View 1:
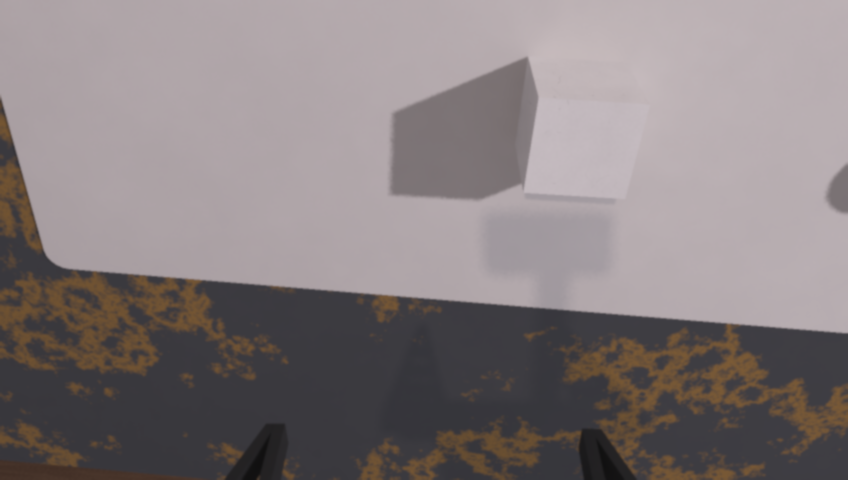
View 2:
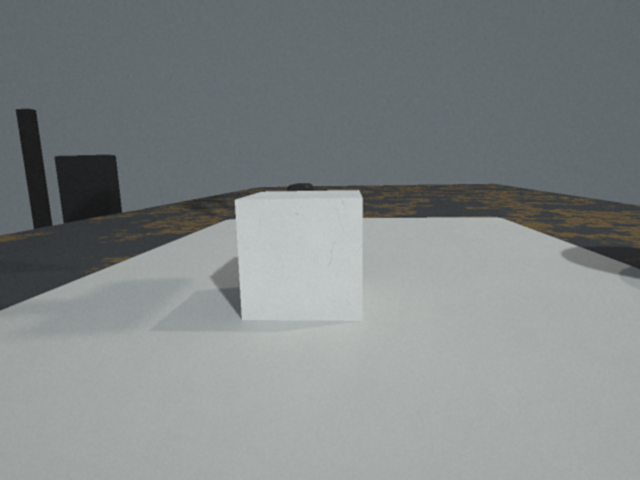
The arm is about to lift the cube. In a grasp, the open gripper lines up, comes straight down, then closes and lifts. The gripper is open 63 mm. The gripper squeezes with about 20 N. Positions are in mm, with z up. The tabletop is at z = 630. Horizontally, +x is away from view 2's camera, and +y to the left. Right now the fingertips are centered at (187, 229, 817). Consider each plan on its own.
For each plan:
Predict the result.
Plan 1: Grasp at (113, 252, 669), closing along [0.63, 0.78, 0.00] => It slips out as the fingers close.
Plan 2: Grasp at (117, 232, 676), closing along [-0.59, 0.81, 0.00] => The fingers miss it, and close on air.
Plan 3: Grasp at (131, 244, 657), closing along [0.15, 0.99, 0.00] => It's held firmly, and lifts cleanly.
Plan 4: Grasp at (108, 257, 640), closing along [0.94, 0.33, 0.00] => It slips out as the fingers close.
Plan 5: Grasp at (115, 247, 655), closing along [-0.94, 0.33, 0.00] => A finger hits the cube on the way in.
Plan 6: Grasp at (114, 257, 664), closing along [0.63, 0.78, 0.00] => It slips out as the fingers close.
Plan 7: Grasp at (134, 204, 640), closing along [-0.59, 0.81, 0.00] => A finger hits the cube on the way in.
